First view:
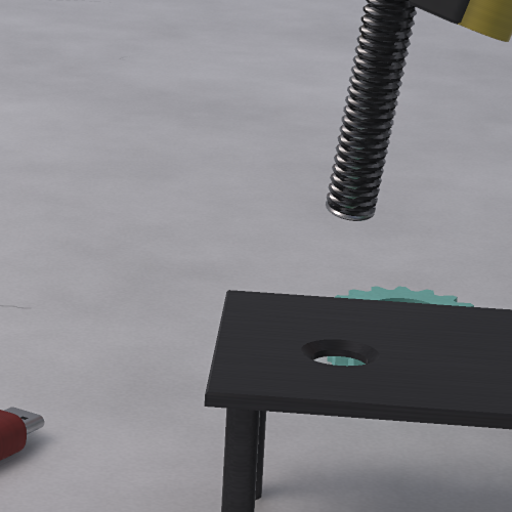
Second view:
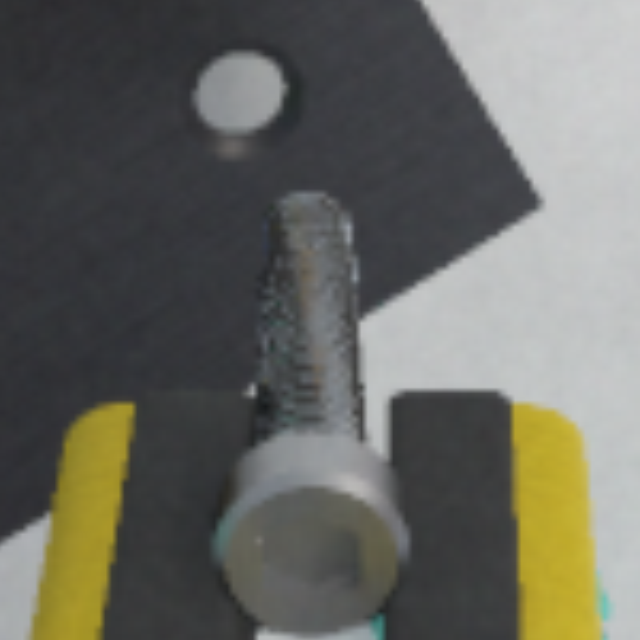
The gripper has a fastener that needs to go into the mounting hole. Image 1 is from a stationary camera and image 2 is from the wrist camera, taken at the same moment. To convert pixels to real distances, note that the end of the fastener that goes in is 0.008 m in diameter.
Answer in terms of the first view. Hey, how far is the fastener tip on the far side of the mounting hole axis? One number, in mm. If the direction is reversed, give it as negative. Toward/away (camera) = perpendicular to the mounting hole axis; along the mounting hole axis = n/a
3.8
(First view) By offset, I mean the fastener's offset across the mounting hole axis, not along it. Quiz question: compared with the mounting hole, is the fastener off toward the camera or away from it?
Away from it
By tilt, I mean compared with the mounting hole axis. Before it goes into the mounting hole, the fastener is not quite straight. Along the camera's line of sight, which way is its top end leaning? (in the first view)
Toward the camera
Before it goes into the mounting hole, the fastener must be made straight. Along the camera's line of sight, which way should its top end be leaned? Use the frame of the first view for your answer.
Away from the camera
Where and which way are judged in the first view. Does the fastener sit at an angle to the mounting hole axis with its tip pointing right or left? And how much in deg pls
Left, 7 deg
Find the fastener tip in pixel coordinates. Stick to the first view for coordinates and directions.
(349, 210)
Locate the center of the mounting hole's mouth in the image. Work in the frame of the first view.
(340, 352)
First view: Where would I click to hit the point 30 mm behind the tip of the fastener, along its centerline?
(385, 30)
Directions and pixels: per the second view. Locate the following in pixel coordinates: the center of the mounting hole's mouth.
(243, 100)
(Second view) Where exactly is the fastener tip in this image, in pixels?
(307, 231)
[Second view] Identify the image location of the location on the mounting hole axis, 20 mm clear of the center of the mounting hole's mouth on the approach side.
(281, 189)
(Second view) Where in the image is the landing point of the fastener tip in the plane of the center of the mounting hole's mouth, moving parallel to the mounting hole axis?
(263, 130)
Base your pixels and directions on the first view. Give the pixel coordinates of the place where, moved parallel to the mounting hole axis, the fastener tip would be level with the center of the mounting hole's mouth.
(340, 344)
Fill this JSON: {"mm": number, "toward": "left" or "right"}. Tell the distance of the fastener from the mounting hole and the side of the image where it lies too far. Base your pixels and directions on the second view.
{"mm": 0.6, "toward": "right"}
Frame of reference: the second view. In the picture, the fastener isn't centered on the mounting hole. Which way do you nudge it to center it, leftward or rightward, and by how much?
Leftward, 0.6 mm
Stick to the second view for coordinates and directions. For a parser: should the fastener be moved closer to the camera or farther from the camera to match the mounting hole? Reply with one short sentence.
It should be moved closer to the camera.
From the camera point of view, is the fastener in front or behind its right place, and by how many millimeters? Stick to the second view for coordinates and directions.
Behind, 3.8 mm
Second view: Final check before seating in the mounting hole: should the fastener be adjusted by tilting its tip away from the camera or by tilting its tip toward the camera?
It should be adjusted by tilting its tip 9° toward the camera.
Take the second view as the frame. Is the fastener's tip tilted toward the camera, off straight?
No.
